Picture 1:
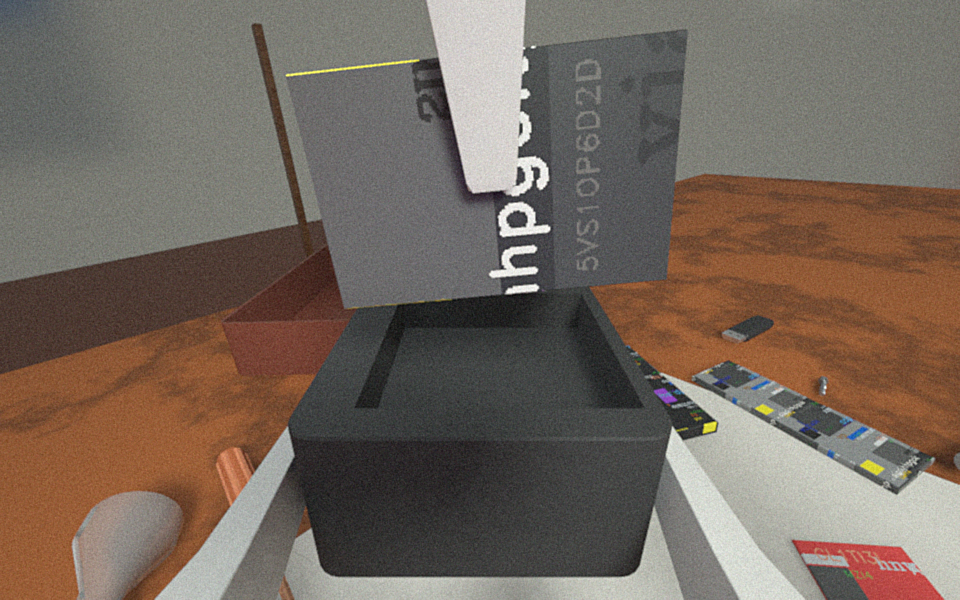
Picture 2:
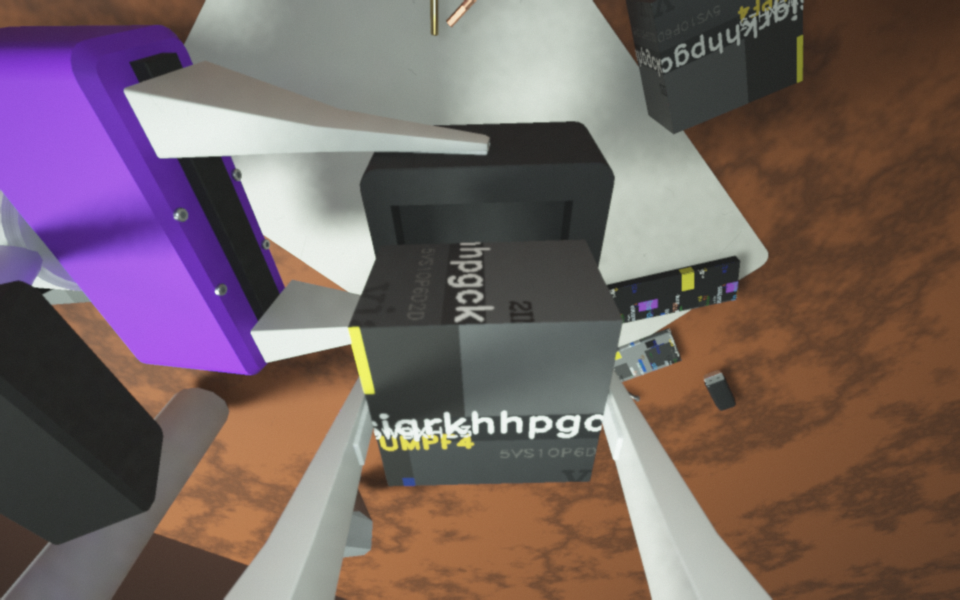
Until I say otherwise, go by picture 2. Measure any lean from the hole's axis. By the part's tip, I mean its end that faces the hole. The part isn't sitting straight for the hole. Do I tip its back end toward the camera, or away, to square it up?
Away
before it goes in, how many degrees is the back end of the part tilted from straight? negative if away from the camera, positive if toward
+5.7°
